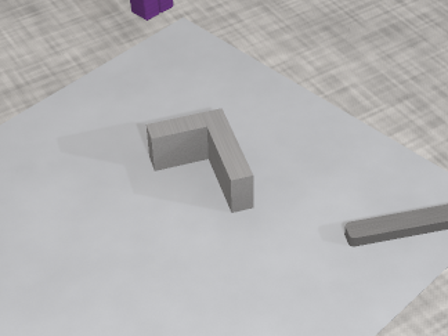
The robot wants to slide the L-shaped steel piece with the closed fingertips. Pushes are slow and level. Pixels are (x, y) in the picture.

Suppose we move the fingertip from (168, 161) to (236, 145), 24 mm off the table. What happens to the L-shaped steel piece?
It slides, and turns counterclockwise by about 25° (seen from above).
